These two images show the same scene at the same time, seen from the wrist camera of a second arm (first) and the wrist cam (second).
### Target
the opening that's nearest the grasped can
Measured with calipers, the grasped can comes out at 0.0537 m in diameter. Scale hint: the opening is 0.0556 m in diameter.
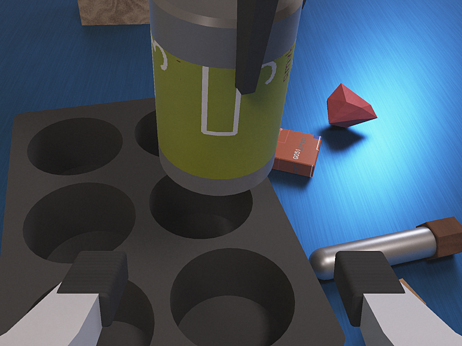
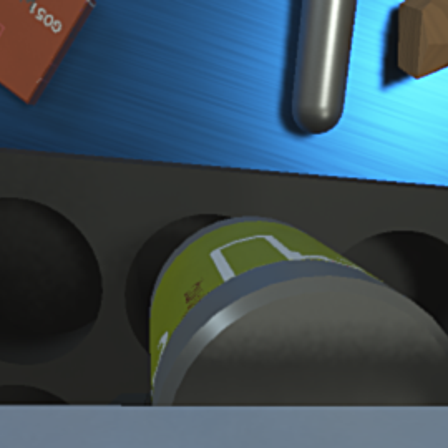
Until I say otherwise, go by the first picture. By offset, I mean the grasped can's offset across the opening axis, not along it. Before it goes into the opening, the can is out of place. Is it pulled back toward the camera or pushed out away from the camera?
Pulled back
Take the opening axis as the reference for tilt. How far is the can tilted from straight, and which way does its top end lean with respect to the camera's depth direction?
5 degrees, top end toward the camera
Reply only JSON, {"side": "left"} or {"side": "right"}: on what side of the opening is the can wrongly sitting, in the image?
{"side": "right"}
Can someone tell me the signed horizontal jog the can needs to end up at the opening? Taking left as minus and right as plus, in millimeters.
-8 mm
